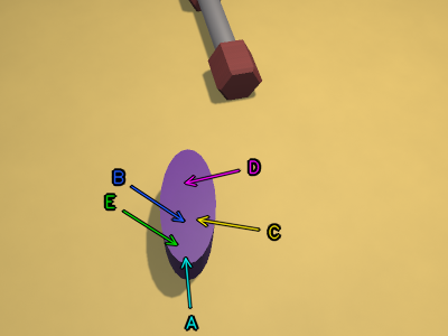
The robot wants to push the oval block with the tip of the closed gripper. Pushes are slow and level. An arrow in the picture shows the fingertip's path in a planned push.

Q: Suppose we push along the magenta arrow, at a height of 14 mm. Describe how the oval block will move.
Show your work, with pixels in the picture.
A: The push goes from (238, 170) to (186, 183).
In the picture, it goes mostly left.
The center of mass is at (188, 213).
The push's line passes above the center of mass.
Pushing left, above the center of mass, turns it counterclockwise.
Answer: It slides, and turns counterclockwise by about 25° (seen from above).
